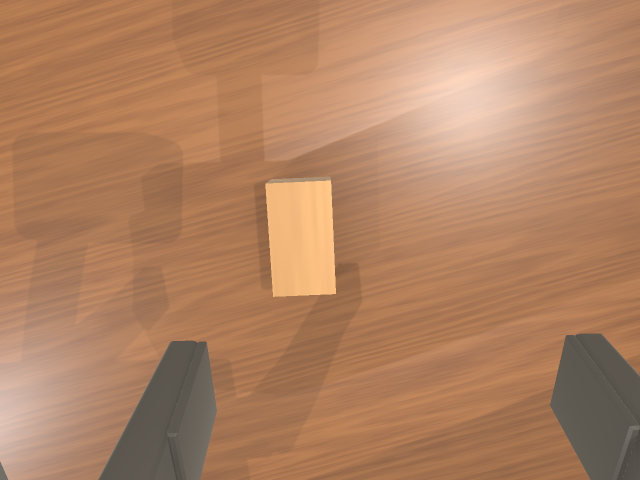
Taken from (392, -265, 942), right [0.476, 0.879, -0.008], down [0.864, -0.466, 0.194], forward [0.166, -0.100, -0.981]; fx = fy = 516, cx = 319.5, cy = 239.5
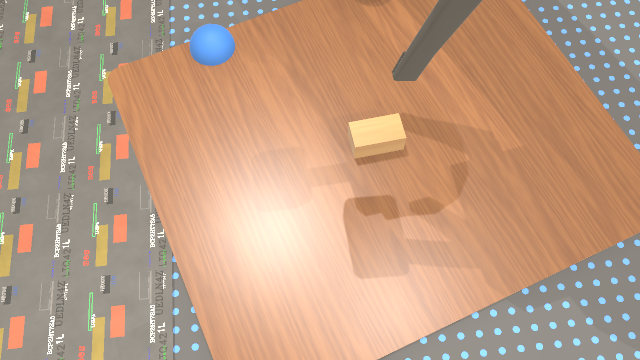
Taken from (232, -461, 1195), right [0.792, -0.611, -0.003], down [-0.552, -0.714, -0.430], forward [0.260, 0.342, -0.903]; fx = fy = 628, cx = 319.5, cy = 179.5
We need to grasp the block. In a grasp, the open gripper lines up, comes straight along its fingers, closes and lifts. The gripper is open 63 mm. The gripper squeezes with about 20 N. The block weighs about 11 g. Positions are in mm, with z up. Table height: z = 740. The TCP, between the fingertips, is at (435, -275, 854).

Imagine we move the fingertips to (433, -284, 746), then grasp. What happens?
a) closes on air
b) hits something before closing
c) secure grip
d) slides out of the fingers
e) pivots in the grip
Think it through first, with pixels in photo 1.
Open fingertips: (250, 256) and (412, 253)
Their height above the table: 6 mm
Way in: clear.
The fingers overlap it by 16 mm from their tips.
Width at the pads: 23 mm
Once gripped, the pads press on it head-on.
Weight: about 11 g
Center of mass: (302, 235)
The pads can hold that.
Answer: c
